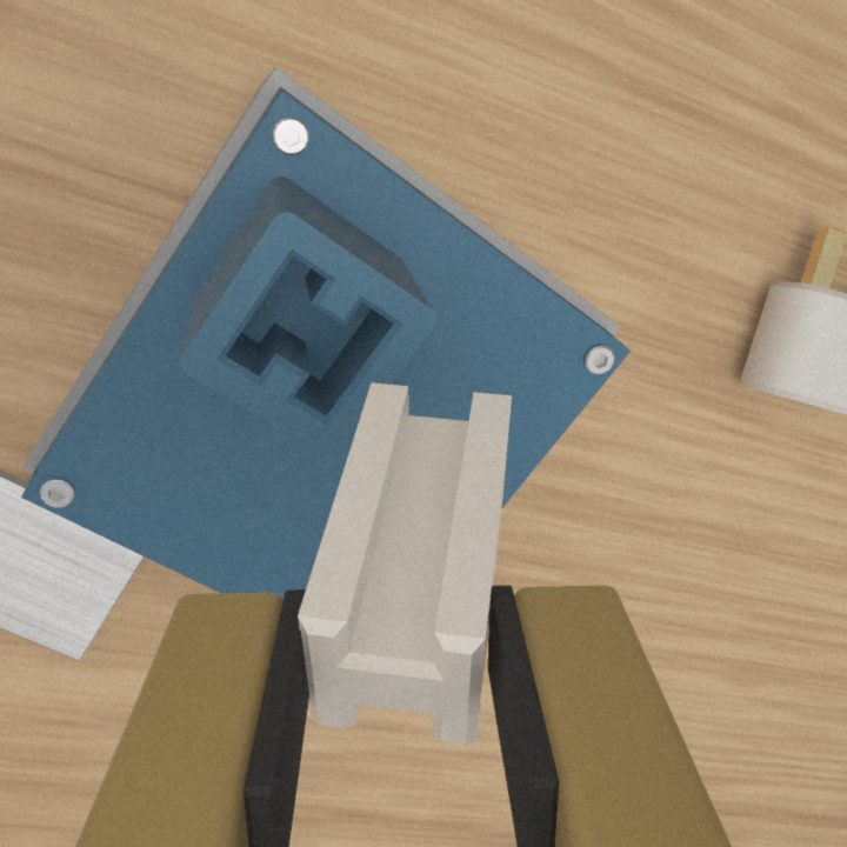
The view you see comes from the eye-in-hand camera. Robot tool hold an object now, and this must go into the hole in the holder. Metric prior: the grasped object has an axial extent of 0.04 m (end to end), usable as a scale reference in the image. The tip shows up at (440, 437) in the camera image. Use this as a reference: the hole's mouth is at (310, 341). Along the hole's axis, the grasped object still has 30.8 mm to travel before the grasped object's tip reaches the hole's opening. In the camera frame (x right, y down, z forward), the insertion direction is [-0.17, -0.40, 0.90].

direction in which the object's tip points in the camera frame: [0.14, -0.63, 0.76]

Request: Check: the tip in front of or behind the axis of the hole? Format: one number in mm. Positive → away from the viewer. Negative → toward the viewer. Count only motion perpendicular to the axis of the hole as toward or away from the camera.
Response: 8

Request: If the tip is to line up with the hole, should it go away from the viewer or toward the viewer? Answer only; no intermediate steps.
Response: toward
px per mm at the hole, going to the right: 6.2
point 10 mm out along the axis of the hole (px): (314, 362)

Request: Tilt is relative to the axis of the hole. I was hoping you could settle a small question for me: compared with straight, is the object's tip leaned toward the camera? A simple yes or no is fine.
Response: Yes

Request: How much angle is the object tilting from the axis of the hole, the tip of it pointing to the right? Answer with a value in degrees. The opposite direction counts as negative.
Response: 21

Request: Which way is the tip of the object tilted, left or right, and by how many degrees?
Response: Right, 21 degrees

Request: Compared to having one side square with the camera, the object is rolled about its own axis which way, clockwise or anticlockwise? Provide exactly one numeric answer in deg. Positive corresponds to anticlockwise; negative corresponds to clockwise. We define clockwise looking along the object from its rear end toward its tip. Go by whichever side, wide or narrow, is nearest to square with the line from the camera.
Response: 7
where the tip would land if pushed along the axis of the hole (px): (406, 359)

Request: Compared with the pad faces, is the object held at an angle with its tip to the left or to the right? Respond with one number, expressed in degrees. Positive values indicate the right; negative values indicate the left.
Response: 10

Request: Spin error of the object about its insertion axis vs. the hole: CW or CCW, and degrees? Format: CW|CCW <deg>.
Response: CCW 37

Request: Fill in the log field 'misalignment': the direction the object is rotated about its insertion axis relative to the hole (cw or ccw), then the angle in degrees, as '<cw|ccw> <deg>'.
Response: ccw 37
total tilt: 24 degrees
